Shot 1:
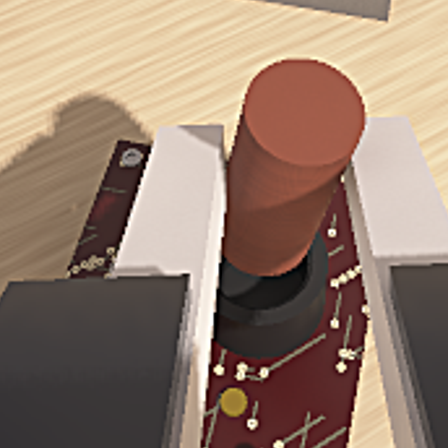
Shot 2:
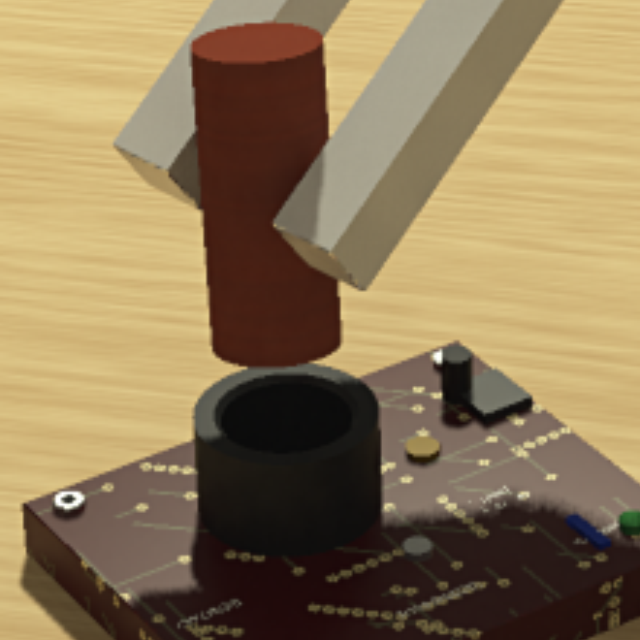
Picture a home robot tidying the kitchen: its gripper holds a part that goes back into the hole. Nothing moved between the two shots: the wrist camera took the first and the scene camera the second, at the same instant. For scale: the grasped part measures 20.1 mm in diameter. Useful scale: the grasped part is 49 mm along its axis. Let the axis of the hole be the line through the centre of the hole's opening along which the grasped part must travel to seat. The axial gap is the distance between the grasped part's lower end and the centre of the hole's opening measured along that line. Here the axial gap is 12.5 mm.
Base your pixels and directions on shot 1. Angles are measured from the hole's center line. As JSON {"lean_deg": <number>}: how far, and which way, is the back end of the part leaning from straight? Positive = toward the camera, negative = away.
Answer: {"lean_deg": 7}

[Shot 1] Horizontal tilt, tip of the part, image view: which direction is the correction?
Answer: Right

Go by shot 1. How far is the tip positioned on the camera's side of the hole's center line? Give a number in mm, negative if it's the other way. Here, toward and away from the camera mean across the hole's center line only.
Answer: -1

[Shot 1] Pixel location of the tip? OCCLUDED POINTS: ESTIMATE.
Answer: (263, 228)

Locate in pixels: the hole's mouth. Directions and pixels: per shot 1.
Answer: (260, 260)

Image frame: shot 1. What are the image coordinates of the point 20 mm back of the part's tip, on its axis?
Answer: (278, 186)

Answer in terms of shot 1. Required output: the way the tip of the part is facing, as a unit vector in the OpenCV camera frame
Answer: [-0.15, 0.54, 0.83]

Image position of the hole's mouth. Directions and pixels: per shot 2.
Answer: (286, 412)

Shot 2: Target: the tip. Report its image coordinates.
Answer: (277, 343)

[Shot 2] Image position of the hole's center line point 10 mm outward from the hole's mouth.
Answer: (283, 358)

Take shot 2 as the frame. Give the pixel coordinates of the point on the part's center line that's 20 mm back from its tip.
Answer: (268, 221)

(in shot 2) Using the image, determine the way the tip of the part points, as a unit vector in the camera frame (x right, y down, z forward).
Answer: [0.06, 0.95, 0.29]

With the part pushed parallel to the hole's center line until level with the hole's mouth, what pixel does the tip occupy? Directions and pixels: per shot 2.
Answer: (280, 412)

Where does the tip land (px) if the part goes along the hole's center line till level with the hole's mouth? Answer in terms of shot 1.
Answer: (263, 258)
